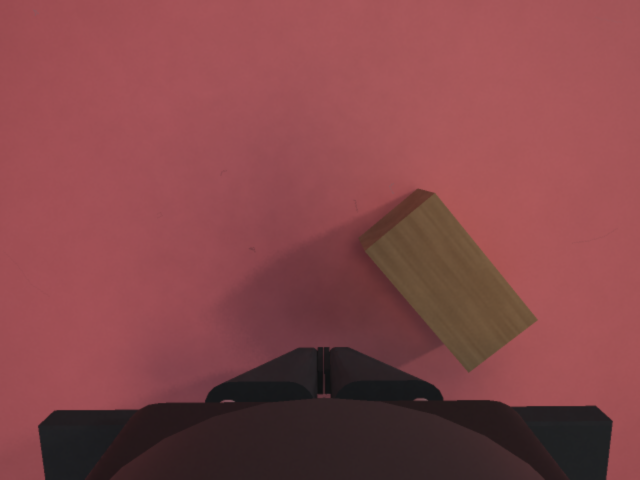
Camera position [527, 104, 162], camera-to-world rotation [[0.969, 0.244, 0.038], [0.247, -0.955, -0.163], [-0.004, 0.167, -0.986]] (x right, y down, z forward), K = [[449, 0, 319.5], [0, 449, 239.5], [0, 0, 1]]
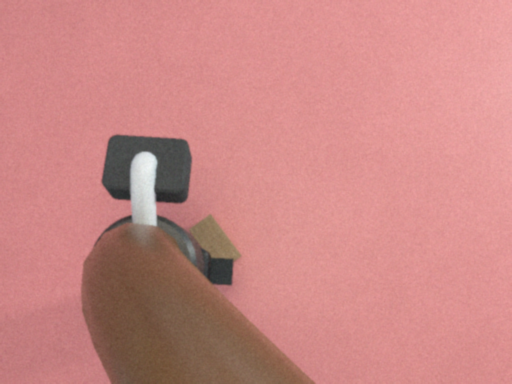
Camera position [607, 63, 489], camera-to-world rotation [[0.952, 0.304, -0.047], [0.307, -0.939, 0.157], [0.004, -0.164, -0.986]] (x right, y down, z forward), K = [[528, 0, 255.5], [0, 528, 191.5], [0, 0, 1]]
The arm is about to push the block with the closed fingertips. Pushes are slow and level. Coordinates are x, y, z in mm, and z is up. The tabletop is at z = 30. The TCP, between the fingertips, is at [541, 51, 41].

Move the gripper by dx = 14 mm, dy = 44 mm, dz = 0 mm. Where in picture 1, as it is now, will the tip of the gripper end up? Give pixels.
[415, 222]

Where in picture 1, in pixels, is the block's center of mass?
[441, 276]

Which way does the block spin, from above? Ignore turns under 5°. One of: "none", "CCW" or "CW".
CW
